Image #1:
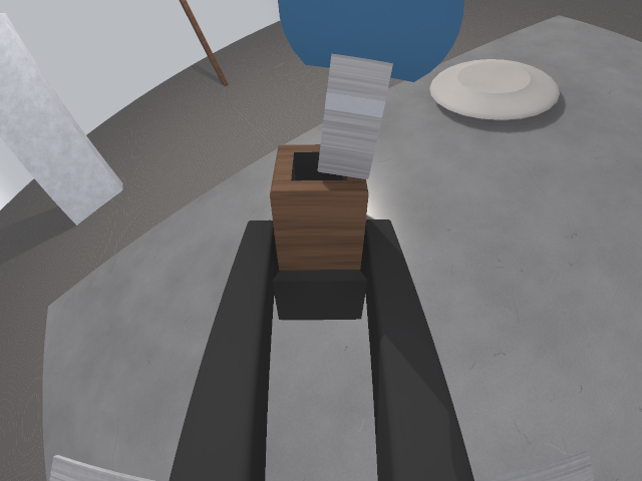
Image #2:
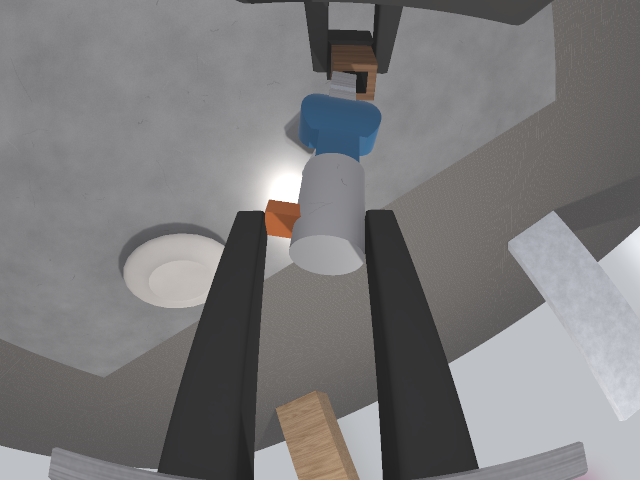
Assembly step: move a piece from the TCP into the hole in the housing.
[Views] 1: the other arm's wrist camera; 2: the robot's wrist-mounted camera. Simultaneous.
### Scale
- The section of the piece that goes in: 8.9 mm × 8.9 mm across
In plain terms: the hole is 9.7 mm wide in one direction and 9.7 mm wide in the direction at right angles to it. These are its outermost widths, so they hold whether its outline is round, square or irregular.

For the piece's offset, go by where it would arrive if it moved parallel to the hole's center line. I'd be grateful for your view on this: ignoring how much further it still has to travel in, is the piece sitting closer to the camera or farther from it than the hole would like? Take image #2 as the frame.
closer
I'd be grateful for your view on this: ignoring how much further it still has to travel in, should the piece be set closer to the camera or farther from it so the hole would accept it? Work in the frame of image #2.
farther
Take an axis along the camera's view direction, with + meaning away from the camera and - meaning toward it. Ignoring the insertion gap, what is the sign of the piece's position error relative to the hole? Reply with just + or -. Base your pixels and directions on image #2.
-
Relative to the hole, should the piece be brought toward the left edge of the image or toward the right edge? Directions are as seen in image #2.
It should be brought toward the right edge.
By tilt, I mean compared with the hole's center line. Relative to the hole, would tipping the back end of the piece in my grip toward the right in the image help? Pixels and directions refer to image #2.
Yes
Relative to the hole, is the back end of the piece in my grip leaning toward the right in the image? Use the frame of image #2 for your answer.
No
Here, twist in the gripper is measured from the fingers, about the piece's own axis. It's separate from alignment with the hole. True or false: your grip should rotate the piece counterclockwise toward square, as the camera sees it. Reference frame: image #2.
True
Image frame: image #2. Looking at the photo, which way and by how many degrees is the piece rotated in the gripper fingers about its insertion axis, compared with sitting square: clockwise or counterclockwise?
clockwise, 7°
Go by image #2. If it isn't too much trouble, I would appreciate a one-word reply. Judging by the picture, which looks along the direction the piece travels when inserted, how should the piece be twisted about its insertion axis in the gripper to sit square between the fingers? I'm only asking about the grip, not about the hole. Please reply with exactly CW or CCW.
CCW
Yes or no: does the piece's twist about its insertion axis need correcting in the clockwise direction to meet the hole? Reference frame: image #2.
No
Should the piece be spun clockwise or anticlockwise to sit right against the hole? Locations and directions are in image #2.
anticlockwise
